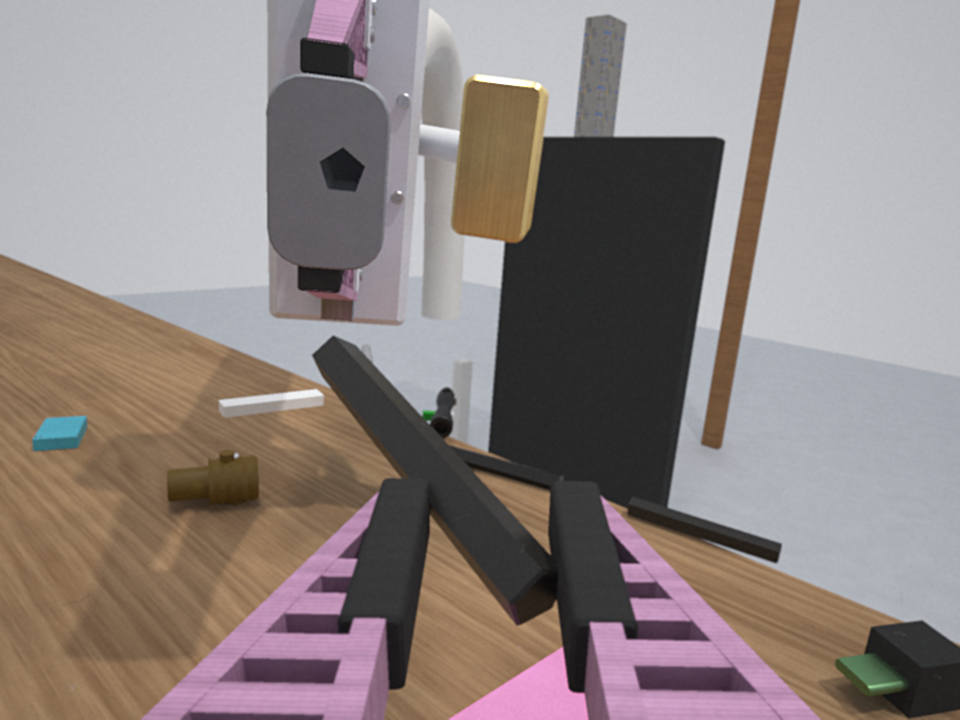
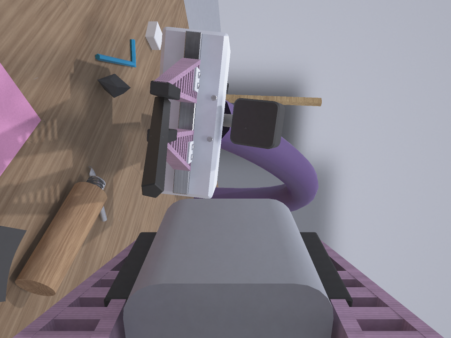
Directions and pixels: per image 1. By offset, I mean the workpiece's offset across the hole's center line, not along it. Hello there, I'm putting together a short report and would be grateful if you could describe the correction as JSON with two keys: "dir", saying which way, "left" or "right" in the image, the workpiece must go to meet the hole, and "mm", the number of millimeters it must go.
{"dir": "right", "mm": 3}
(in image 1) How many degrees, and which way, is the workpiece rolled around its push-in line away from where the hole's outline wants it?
6° counterclockwise.
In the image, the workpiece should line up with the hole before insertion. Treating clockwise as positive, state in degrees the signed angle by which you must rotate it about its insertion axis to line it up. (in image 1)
+6°
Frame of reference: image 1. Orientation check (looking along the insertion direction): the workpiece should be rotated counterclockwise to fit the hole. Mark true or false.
False
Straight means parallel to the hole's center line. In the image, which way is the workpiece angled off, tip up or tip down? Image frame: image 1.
Tip up
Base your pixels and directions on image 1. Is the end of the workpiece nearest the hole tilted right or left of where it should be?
left
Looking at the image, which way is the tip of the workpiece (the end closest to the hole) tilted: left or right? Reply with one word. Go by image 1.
left
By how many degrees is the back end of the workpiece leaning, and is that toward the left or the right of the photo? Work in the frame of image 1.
25°, toward the right.
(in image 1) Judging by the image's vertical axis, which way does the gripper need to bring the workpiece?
Up
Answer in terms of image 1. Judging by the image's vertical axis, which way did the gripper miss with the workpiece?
Down
